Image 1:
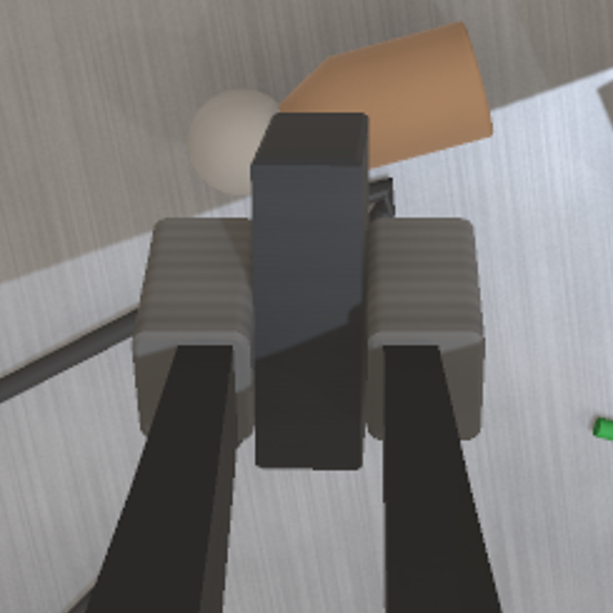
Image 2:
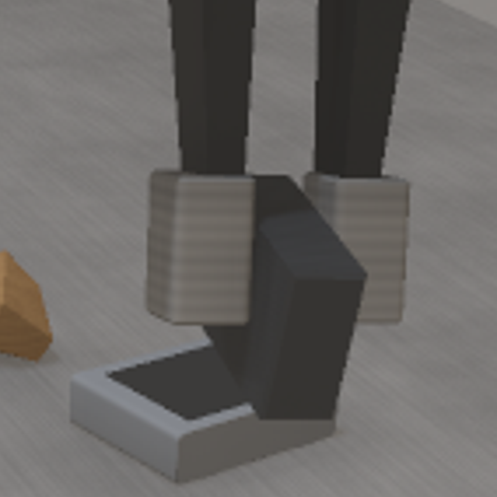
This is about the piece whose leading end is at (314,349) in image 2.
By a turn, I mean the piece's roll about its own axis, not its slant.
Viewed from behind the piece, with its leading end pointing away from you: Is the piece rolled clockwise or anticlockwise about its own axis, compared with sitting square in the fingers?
anticlockwise

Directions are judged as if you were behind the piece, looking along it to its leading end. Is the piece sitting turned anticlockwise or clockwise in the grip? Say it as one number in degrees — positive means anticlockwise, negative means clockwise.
2.1

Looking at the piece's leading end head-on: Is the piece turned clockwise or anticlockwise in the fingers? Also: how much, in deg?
clockwise, 2.1°
